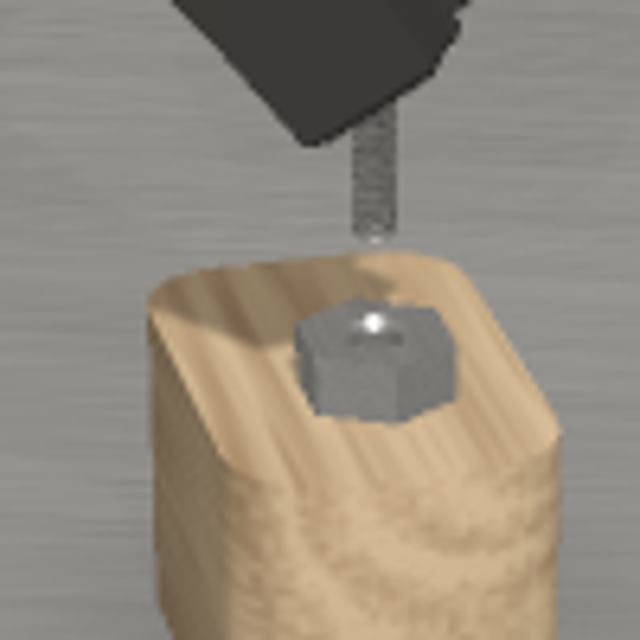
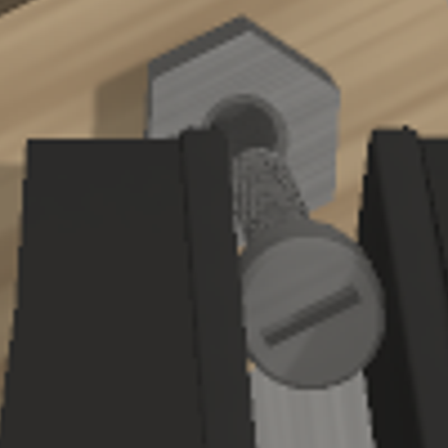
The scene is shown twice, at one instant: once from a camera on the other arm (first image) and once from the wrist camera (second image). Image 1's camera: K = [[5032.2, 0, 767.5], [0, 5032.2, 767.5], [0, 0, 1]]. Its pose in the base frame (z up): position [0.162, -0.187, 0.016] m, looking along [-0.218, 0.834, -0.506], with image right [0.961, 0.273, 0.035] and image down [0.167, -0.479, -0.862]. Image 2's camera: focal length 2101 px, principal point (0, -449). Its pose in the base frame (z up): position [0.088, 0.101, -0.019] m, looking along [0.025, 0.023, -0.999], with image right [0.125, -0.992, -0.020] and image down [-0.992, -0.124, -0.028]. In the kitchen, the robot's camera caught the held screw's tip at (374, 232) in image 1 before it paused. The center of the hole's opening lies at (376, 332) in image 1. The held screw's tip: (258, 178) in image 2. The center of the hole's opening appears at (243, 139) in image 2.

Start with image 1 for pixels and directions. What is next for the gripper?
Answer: It's lined up and straight, so guide it straight in.
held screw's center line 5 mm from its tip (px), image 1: (374, 159)
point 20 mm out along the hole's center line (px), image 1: (374, 40)
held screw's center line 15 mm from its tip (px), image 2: (298, 282)
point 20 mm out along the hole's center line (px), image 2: (291, 265)
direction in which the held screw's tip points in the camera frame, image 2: [0.02, 0.03, 1.00]
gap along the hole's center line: 7.0 mm
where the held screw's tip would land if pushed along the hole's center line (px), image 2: (243, 140)
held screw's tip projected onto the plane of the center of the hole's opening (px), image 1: (375, 332)
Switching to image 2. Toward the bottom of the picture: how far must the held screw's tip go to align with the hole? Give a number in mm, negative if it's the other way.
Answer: 0.0
